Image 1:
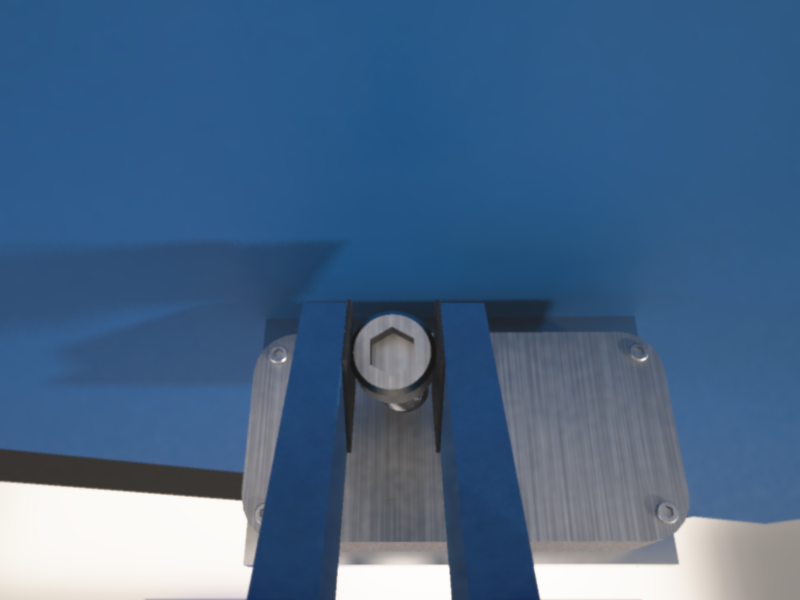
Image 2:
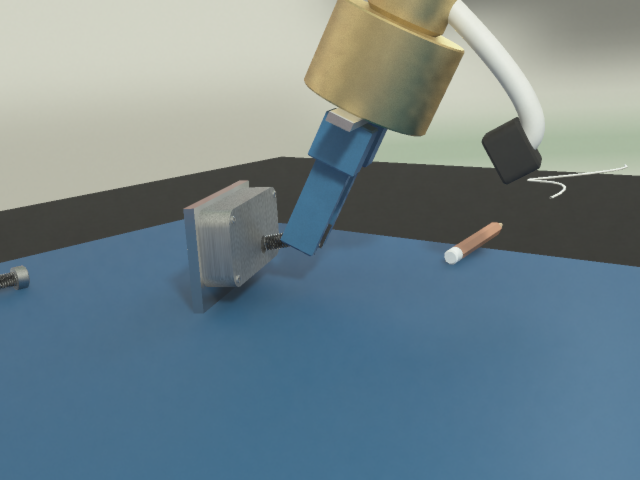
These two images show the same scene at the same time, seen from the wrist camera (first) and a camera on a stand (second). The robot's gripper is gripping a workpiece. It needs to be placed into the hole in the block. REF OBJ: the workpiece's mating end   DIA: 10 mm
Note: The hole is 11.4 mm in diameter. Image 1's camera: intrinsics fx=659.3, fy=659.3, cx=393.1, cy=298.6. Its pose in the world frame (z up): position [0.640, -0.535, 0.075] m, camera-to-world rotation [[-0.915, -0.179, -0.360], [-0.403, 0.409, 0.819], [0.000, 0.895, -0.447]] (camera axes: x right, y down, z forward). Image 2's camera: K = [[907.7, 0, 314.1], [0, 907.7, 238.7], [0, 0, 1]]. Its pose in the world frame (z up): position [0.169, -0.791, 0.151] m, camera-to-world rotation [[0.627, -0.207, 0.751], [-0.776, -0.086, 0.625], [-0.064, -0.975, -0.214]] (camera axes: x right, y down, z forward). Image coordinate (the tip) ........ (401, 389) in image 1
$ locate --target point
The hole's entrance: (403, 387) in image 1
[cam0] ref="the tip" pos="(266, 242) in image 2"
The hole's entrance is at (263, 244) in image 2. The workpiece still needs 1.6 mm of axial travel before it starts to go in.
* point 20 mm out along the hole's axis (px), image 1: (403, 355)
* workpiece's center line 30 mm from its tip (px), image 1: (393, 356)
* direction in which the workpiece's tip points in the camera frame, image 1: [0.06, 0.33, 0.94]
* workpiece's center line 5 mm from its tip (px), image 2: (273, 241)
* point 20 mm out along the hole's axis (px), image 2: (293, 244)
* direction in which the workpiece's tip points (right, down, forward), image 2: [-0.96, 0.14, 0.24]
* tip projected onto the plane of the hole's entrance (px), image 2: (263, 242)
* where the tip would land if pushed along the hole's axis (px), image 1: (401, 392)
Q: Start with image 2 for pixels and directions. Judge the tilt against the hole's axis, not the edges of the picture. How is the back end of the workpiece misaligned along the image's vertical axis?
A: Tilted up
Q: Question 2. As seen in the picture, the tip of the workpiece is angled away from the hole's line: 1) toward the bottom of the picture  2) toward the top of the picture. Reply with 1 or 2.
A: 1
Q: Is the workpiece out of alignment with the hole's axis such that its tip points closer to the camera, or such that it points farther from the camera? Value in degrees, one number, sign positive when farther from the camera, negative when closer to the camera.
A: -1
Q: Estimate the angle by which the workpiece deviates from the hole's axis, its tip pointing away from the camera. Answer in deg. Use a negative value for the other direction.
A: -1
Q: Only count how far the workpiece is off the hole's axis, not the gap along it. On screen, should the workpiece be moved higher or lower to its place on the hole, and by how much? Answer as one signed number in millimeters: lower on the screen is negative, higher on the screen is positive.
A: -1.0 mm
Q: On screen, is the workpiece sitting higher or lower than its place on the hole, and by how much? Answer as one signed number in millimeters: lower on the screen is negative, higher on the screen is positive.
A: +1.0 mm
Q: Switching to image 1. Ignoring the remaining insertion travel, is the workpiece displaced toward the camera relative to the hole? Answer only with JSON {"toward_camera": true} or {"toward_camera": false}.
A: {"toward_camera": true}
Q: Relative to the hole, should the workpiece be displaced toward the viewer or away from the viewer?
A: Away from the viewer
